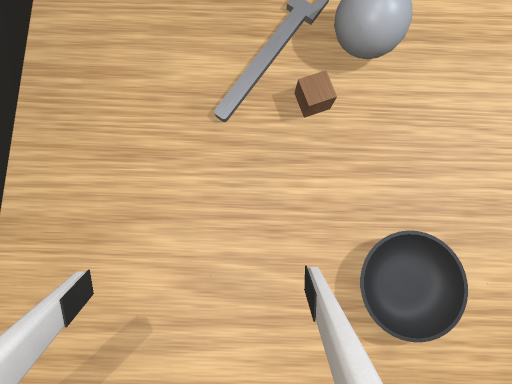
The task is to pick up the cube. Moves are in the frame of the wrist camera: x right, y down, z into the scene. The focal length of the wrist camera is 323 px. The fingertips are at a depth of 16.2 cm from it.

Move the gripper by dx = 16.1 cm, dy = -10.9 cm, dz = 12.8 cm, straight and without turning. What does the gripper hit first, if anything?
Nothing
